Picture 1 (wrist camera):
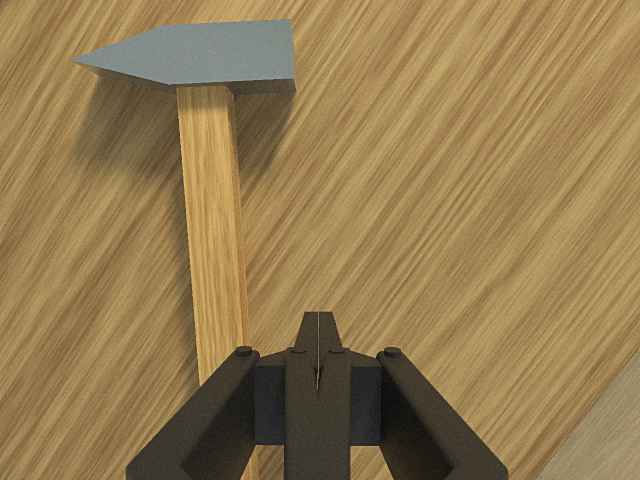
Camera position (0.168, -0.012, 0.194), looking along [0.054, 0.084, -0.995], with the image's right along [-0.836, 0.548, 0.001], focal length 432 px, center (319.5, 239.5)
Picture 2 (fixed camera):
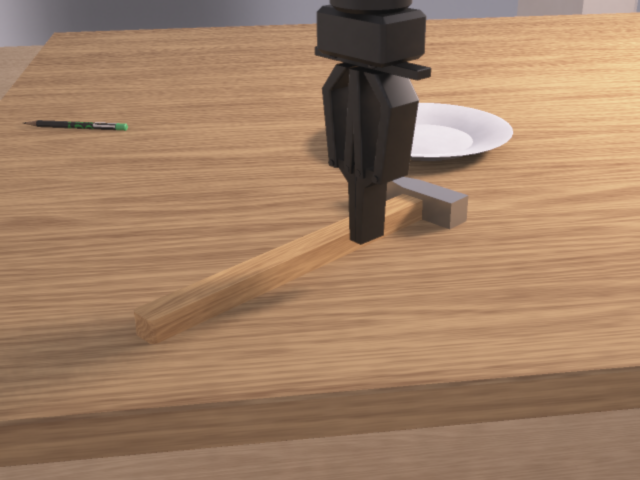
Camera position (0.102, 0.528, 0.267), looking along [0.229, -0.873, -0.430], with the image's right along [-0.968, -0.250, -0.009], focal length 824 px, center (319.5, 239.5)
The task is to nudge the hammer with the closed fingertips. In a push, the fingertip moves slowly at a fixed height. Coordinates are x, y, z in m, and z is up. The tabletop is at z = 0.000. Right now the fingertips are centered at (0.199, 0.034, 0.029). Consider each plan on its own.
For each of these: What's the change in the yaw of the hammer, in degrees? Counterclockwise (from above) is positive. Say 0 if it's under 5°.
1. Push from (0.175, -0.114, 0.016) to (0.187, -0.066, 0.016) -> 0
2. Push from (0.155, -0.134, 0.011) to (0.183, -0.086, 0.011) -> 0
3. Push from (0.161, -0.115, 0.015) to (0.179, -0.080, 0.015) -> 0
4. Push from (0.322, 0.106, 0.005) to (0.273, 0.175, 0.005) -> 14
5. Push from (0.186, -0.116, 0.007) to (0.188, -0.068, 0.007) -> 0
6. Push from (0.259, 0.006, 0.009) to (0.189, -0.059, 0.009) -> 16
